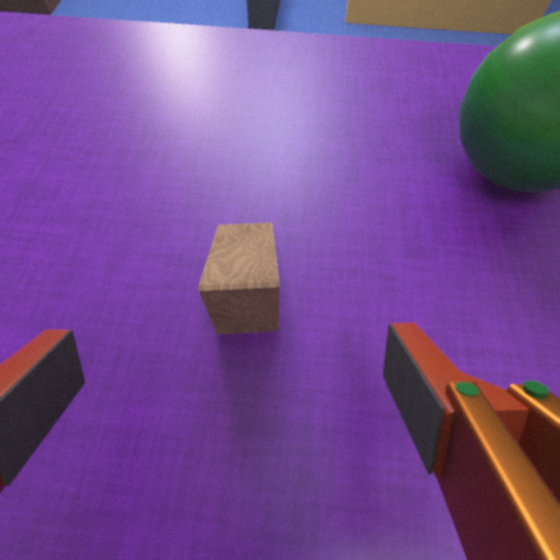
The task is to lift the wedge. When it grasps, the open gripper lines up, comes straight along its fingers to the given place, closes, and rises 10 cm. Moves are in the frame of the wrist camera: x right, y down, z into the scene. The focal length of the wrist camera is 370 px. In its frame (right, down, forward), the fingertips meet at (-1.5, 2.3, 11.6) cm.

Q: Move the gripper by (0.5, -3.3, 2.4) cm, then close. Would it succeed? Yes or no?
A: Yes

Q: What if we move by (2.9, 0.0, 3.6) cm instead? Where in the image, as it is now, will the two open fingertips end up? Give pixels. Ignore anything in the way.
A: (197, 338) and (430, 333)

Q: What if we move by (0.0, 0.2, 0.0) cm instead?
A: (79, 363) and (385, 356)
